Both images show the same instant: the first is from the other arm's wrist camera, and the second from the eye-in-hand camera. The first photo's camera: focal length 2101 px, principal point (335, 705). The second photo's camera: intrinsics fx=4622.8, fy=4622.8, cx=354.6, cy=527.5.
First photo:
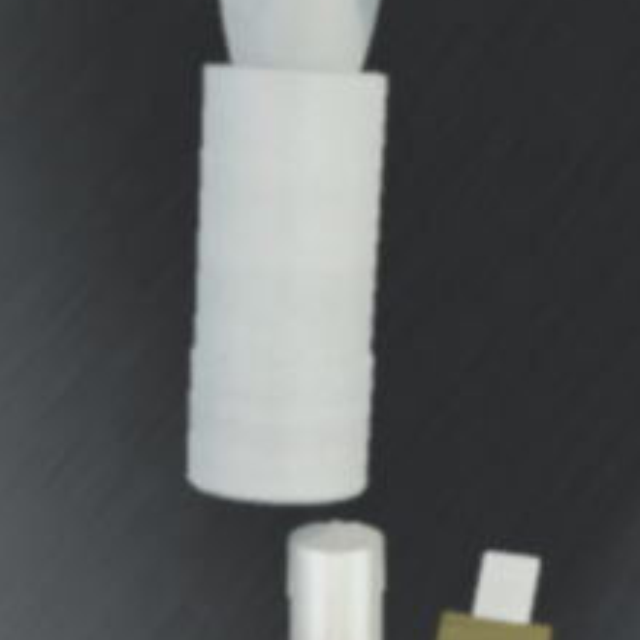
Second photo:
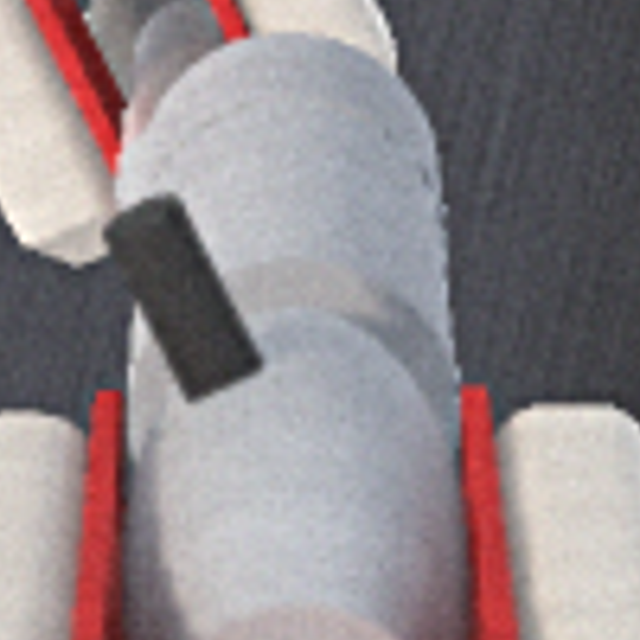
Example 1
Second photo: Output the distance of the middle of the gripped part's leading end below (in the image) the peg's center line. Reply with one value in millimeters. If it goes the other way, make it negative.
-1
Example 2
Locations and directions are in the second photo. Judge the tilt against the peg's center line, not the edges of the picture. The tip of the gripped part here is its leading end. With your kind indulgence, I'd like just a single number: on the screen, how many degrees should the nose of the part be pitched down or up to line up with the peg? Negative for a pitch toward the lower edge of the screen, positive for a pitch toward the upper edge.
-7°
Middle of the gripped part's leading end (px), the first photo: (276, 485)
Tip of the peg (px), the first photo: (335, 537)
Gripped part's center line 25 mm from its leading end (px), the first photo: (295, 87)
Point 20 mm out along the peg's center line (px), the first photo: (335, 232)
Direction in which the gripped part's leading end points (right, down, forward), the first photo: [-0.06, 0.95, 0.30]
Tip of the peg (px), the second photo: (193, 188)
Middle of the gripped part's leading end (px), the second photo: (289, 173)
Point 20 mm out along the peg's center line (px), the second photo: (187, 300)
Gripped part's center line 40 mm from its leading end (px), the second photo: (296, 583)
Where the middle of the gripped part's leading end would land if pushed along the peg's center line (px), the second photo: (288, 156)
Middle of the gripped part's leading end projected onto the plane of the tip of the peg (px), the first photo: (276, 535)
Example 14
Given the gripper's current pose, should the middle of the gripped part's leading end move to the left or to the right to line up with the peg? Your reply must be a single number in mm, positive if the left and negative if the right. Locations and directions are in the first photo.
-4
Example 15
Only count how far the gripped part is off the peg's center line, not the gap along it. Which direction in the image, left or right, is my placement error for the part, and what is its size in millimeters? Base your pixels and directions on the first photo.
Left, 4 mm
